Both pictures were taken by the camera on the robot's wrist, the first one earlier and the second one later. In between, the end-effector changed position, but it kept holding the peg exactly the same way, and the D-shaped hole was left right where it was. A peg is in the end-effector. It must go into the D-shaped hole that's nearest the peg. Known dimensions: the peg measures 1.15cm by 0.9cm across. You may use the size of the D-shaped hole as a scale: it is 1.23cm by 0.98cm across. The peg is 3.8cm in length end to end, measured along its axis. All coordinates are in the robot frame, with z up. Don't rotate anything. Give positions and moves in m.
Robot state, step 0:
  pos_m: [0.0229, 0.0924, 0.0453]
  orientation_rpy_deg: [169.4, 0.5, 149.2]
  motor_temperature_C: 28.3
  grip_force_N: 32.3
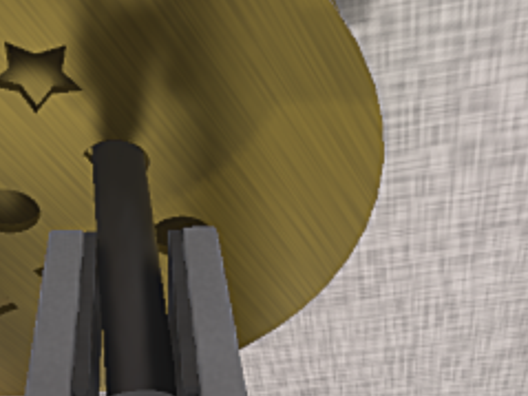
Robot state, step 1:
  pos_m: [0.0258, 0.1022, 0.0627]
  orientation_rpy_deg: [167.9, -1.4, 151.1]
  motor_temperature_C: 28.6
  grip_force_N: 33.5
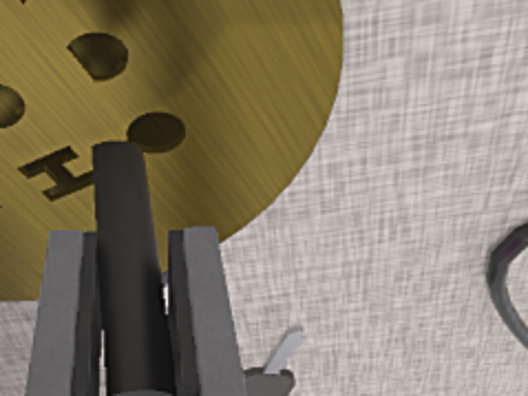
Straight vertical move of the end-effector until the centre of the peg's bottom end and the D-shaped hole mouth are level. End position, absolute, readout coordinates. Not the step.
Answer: [0.0258, 0.1022, 0.0406]
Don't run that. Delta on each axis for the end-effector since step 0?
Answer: [0.0029, 0.0098, 0.0174]
